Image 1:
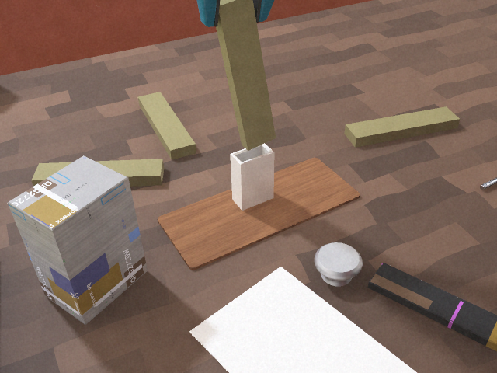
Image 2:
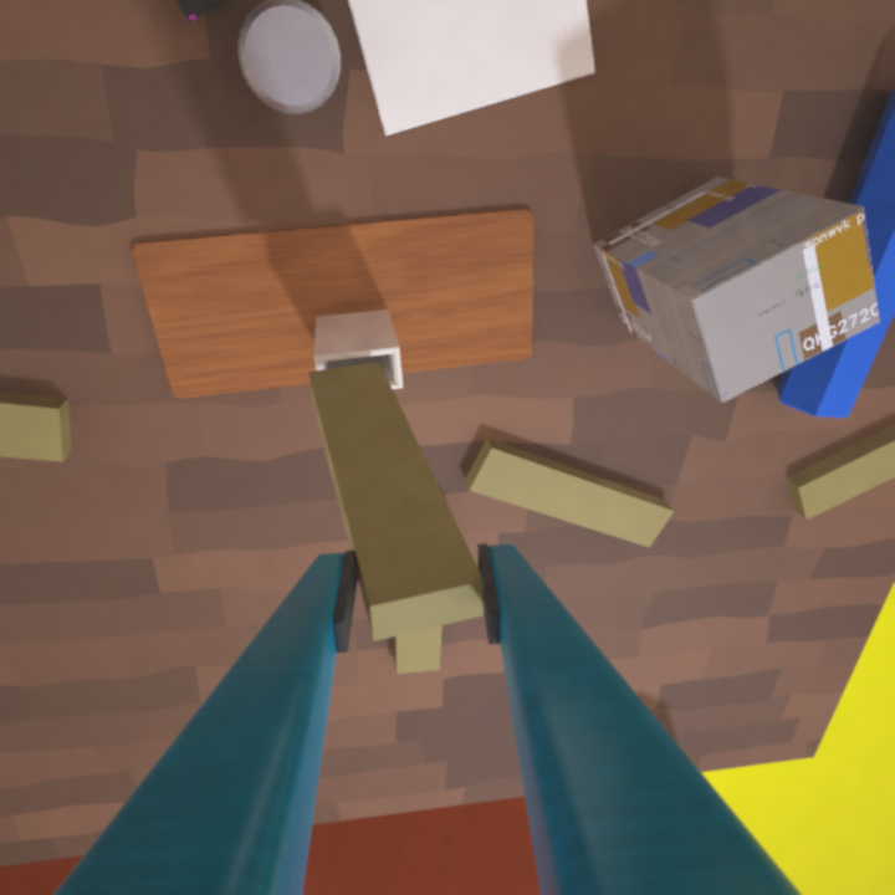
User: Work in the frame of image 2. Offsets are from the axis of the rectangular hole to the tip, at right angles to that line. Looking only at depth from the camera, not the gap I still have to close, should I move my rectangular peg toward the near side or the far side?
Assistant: Toward the far side.
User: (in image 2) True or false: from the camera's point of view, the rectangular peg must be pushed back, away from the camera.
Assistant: True
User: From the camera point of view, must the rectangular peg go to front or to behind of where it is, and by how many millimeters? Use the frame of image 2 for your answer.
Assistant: To behind, 1.0 mm
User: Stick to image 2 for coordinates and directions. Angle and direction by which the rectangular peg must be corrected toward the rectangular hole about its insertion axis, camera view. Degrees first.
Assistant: 1.9° counterclockwise
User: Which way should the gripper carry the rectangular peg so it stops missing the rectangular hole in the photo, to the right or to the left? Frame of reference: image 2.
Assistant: It should carry it to the right.
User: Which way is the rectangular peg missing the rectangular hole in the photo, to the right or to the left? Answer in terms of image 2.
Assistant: It's missing it to the left.
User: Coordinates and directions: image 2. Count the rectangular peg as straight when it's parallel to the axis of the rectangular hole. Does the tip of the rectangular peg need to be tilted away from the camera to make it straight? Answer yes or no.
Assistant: yes
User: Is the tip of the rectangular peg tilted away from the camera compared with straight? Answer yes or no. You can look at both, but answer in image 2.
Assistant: no
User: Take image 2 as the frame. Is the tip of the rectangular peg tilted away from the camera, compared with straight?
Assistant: No
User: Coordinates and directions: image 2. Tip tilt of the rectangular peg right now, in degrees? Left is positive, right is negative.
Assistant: +7.3°
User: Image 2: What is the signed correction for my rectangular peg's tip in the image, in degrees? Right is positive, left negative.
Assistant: 7.3°
